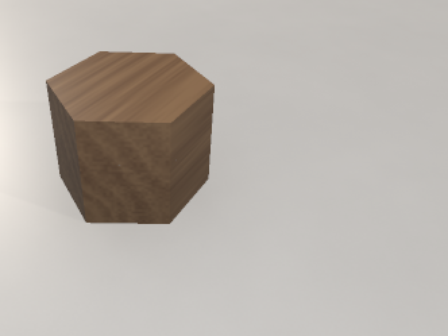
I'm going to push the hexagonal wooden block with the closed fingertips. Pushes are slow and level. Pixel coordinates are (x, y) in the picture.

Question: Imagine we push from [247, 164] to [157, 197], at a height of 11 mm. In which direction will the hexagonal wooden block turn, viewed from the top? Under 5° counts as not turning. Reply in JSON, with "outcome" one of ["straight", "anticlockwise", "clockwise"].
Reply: {"outcome": "clockwise"}
